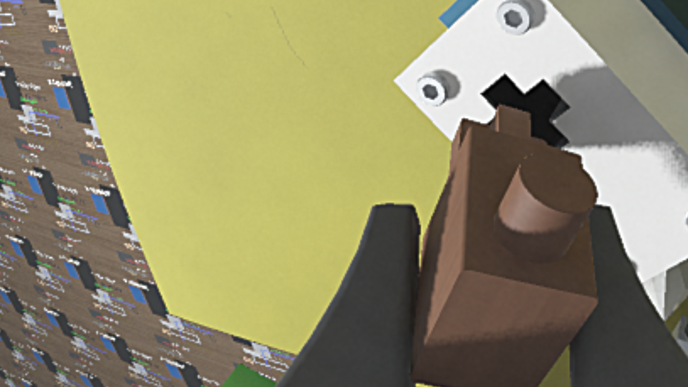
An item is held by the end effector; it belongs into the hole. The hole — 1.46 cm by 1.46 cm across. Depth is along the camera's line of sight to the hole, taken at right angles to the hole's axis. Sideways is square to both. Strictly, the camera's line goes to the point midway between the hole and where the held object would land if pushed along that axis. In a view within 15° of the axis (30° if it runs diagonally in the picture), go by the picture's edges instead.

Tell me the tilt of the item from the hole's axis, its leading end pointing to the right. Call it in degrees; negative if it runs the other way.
-21.0
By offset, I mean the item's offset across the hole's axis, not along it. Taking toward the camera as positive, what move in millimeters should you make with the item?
2 mm
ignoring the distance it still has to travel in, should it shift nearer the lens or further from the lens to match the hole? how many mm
nearer the lens, 2 mm
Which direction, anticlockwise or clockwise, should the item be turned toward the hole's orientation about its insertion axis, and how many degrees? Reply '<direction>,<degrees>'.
clockwise,22.3
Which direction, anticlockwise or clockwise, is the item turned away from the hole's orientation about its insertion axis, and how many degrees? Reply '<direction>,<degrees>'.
anticlockwise,22.3
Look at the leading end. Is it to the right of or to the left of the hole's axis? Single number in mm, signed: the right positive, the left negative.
-1
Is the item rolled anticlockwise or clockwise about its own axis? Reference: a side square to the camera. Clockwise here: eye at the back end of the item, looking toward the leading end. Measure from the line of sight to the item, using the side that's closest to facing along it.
clockwise
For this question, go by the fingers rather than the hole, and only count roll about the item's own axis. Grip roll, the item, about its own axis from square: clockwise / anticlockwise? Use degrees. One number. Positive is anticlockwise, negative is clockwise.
-19.8
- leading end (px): (499, 140)
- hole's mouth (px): (524, 117)
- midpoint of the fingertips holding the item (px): (491, 215)
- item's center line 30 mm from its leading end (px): (497, 289)
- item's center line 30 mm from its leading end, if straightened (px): (418, 256)
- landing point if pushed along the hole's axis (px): (513, 119)
